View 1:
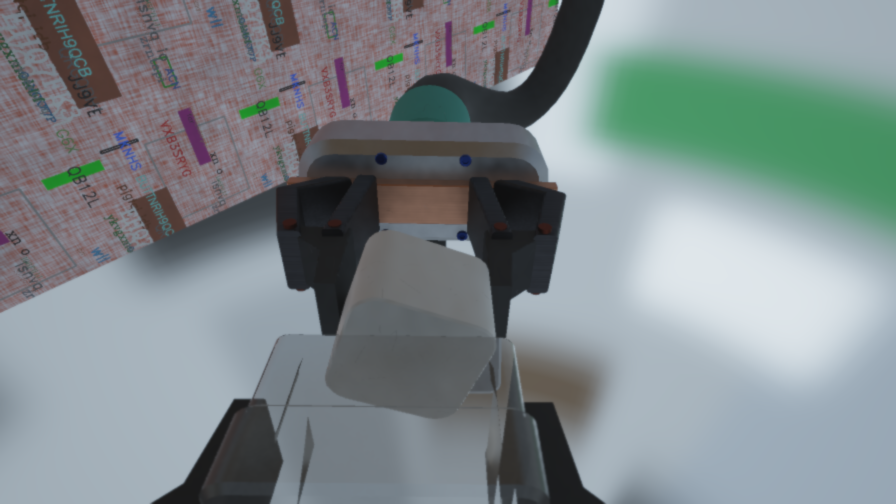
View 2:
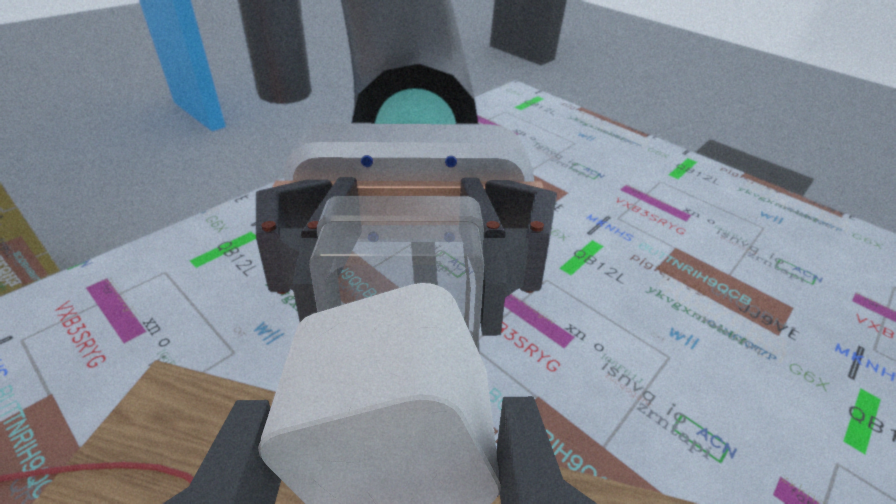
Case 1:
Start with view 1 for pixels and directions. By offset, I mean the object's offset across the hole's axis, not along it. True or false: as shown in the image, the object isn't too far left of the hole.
True

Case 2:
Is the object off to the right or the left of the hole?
It's off to the right.

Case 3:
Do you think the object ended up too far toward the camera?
No

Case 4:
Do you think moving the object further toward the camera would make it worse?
No

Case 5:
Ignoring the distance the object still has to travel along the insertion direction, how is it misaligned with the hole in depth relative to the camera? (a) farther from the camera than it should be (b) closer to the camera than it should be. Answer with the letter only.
a
